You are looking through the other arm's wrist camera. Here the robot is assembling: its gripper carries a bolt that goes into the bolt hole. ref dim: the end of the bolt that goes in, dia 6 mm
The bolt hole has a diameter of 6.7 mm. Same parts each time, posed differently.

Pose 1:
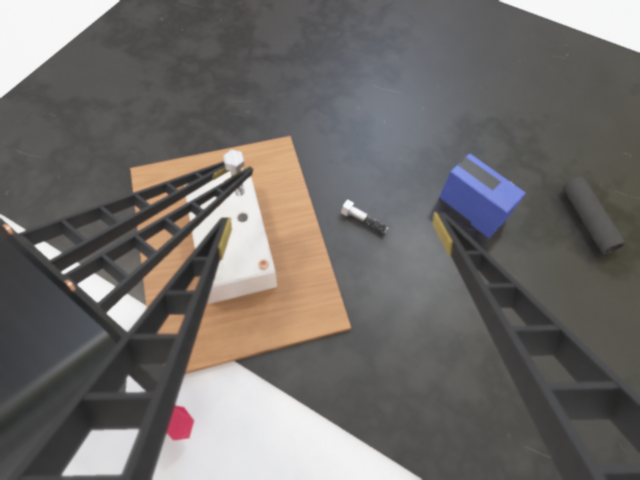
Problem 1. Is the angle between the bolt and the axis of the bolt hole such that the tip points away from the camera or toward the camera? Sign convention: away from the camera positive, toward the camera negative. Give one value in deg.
1
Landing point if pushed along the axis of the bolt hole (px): (244, 214)

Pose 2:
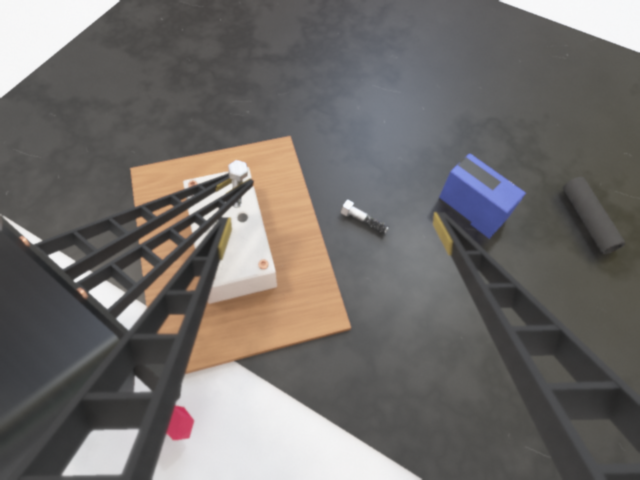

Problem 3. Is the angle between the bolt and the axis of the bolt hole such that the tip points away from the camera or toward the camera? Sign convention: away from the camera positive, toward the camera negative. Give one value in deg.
-4
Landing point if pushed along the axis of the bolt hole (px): (238, 215)

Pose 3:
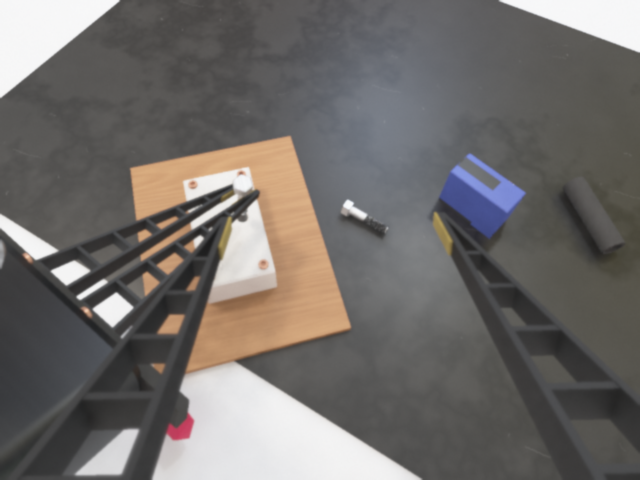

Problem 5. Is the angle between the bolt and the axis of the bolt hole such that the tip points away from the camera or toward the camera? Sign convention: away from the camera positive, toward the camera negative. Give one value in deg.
6
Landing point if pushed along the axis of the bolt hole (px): (245, 220)

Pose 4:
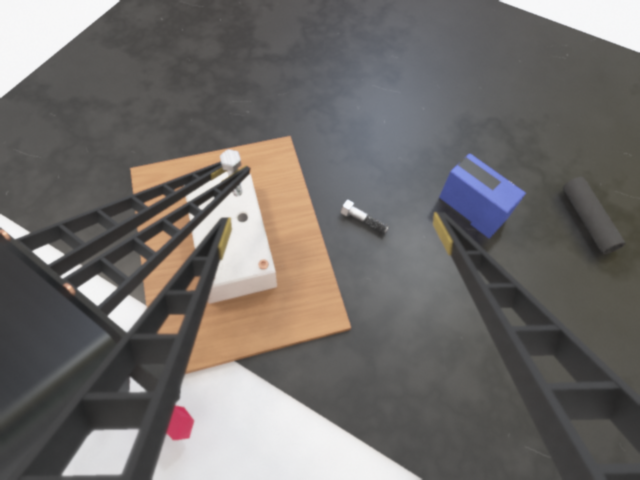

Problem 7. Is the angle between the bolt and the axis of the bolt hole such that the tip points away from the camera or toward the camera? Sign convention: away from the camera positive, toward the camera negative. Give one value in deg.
0
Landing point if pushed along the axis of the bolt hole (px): (242, 216)

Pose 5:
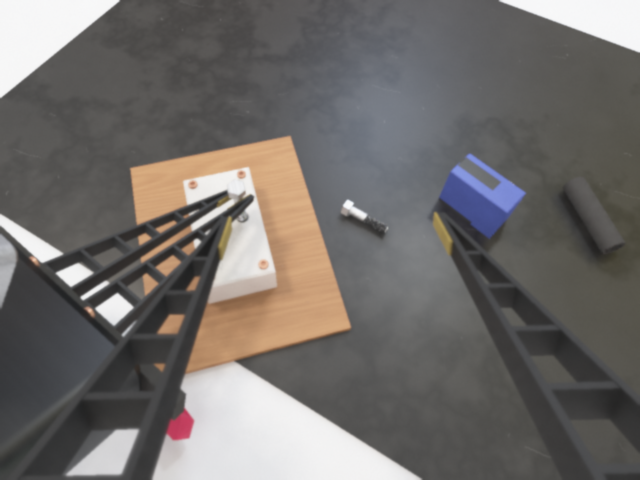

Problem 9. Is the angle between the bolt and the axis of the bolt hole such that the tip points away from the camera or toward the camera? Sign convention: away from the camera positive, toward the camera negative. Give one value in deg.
0
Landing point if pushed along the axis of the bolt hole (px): (242, 216)

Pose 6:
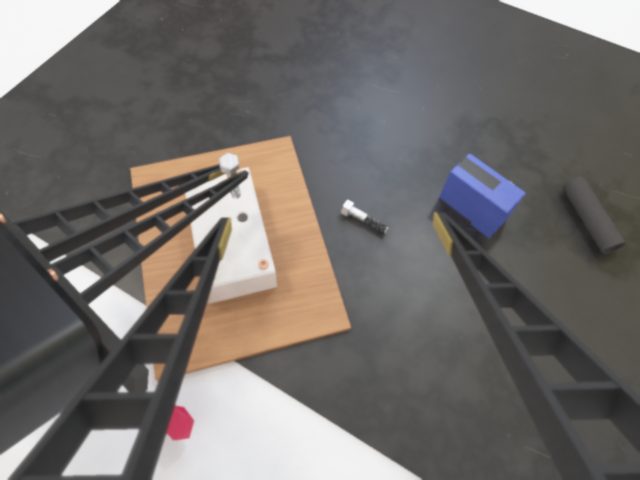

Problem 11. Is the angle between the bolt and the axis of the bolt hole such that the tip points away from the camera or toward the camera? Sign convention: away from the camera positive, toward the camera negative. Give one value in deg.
0
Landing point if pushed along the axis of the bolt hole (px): (239, 212)

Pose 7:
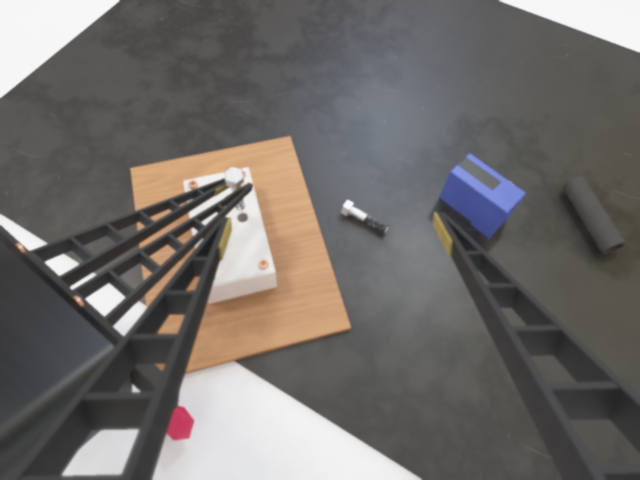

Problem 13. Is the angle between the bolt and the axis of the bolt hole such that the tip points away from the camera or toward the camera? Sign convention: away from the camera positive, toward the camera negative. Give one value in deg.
0
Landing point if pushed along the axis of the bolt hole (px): (242, 217)

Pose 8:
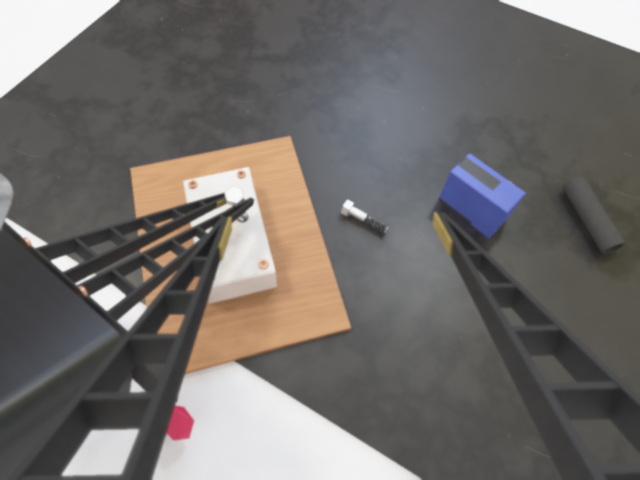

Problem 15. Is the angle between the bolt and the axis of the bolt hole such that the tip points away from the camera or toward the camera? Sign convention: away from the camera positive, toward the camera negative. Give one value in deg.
8
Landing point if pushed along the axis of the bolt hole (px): (242, 217)
